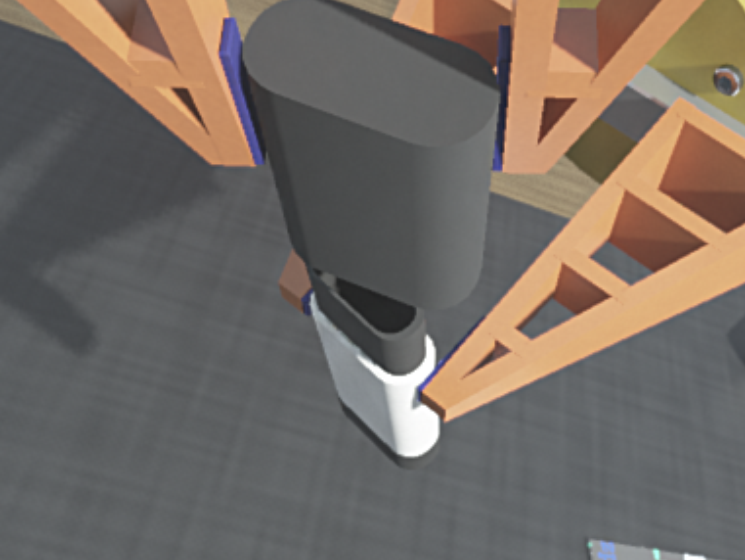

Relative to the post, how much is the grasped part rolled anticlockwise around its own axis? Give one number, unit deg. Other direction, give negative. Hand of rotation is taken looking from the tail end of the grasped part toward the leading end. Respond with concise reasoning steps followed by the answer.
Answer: Across its leading end, its midline runs from [296, 215] to [476, 283]
Matched to the post, that would run from [319, 188] to [454, 312]
So it's rolled about 23° anticlockwise
Answer: 23

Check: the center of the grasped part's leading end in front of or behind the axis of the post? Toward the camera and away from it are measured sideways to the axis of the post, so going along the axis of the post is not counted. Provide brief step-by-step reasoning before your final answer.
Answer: Leading end at [385, 248], post at [363, 285]
Gap along the axis ≈ 11.2 mm
Pushed straight on, it lands at [391, 293]
Its miss has a component of 12.5 px toward the viewer
Scale that way ≈ 6.51 px/mm
Offset = 12.5 / 6.51 = 1.9 mm
Answer: in front

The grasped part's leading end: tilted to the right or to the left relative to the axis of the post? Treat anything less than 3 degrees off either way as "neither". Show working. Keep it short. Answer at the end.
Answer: Leading end at [385, 248]
30 mm back along its center line: [370, 73]
If it were straight, that would be at [361, 73]
The difference has a component of 9.7 px to the right
At about 10.84 px/mm, that's 9.7 / 10.84 = 0.9 mm
Its tail end leans asin(0.9 / 30) = 2° that way, so its leading end points to the left
Answer: neither

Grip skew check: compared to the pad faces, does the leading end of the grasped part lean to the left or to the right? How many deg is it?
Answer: 2 degrees left

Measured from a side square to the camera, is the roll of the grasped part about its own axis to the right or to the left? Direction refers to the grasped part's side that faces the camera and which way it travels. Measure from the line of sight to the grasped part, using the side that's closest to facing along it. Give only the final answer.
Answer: left

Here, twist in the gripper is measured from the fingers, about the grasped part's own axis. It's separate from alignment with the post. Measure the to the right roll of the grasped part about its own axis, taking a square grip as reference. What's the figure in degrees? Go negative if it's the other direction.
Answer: -21
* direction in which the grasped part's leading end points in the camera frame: [-0.04, 0.35, 0.93]
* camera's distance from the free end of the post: 12.4 cm
